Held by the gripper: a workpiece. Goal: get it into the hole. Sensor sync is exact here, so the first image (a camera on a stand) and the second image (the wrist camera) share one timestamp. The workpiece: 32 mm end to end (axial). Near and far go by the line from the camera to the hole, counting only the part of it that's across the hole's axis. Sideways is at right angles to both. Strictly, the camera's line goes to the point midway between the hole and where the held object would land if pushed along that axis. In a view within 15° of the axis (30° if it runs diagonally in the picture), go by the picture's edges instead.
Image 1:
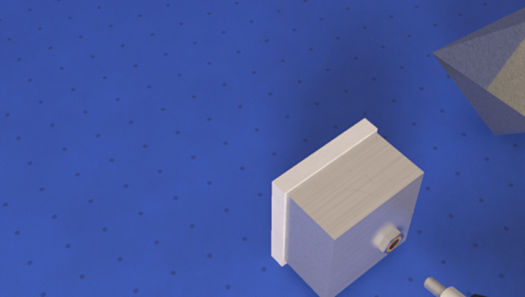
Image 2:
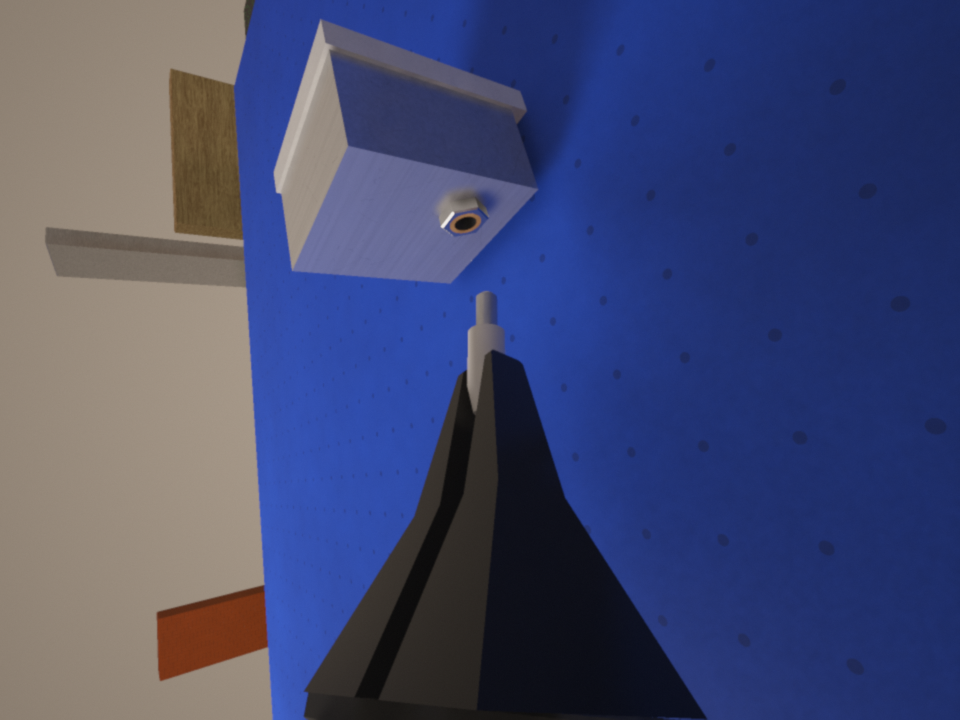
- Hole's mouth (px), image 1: (394, 244)
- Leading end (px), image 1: (427, 280)
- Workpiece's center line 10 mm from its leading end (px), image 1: (444, 294)
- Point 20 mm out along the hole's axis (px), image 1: (428, 275)
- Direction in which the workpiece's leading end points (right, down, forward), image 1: [-0.58, -0.45, 0.68]
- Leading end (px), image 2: (486, 295)
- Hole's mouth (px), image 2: (465, 223)
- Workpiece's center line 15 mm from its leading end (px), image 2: (486, 346)
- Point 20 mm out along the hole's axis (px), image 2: (483, 288)
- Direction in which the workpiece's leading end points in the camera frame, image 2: [0.01, -0.91, 0.42]
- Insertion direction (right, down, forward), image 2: [-0.23, -0.92, 0.32]
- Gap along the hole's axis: 0.021 m
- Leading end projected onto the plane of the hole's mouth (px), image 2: (468, 227)
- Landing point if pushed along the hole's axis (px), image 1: (391, 247)
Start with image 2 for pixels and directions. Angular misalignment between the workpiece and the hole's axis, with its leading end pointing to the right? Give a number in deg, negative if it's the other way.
+13
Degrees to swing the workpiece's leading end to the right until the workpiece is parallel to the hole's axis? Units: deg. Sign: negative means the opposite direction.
-13
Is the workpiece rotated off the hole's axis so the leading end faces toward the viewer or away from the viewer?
Away
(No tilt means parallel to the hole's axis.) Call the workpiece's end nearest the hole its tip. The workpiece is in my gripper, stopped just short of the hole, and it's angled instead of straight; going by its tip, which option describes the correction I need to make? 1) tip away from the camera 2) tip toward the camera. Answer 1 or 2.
2
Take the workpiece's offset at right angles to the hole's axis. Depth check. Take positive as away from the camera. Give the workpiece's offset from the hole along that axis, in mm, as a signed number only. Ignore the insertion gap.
+2
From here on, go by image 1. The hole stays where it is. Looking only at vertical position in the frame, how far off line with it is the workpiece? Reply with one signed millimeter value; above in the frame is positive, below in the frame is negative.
-2 mm
